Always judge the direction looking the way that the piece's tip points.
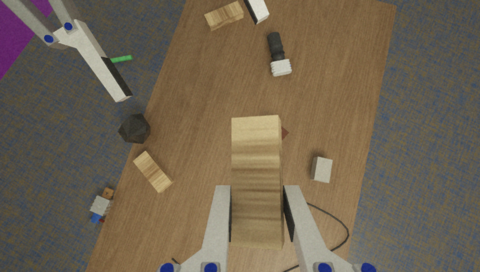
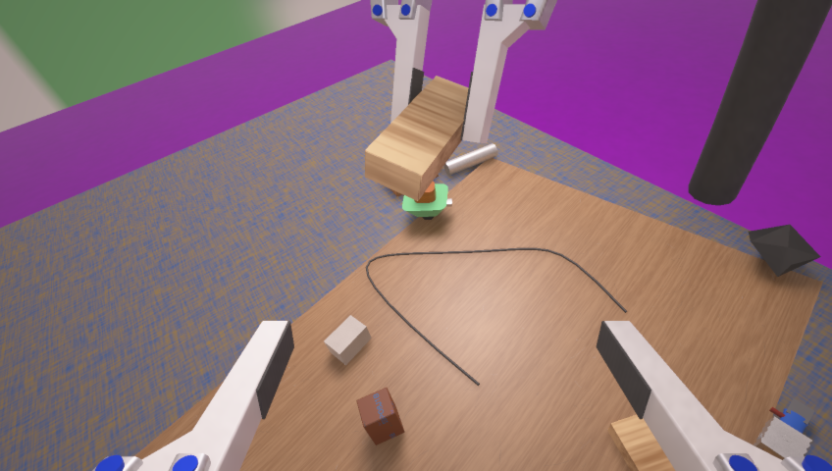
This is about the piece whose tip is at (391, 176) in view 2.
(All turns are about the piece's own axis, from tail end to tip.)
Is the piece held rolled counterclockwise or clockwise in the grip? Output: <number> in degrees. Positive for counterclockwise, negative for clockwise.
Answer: 16.2
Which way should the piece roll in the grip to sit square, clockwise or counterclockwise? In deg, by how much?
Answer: clockwise, 16.2°
